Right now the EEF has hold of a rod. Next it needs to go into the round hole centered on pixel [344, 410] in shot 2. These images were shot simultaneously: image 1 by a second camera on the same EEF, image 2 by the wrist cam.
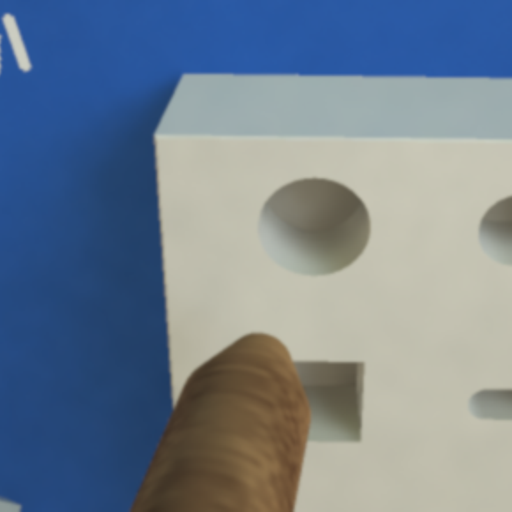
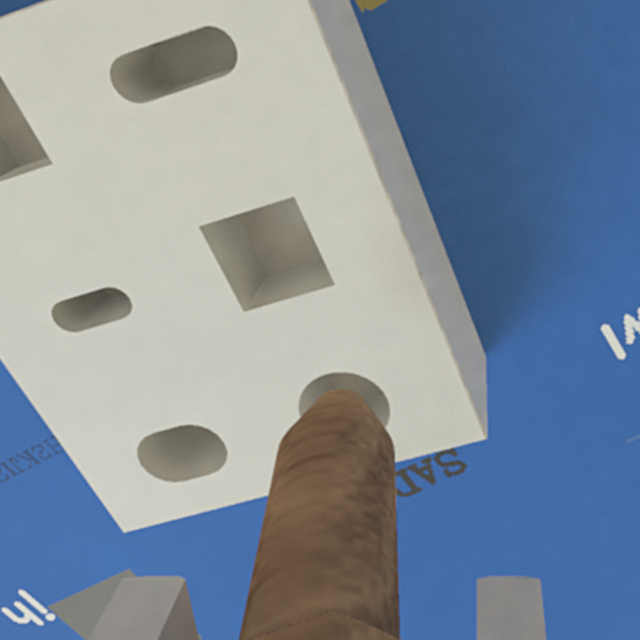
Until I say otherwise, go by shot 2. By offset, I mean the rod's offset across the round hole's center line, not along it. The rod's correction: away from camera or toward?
Away from the camera.

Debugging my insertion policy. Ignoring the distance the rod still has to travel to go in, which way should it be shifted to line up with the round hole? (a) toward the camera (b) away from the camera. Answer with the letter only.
b

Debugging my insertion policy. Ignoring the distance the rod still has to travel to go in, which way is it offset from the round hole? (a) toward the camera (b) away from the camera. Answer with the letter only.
a

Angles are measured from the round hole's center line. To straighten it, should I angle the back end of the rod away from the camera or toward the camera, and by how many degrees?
Away from the camera, 3 degrees

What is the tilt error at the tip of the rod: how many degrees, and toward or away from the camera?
3° away from the camera

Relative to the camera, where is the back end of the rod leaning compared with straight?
Toward the camera

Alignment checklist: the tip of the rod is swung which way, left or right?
left

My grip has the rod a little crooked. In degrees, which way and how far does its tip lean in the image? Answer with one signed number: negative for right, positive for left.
7°

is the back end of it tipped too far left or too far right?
right
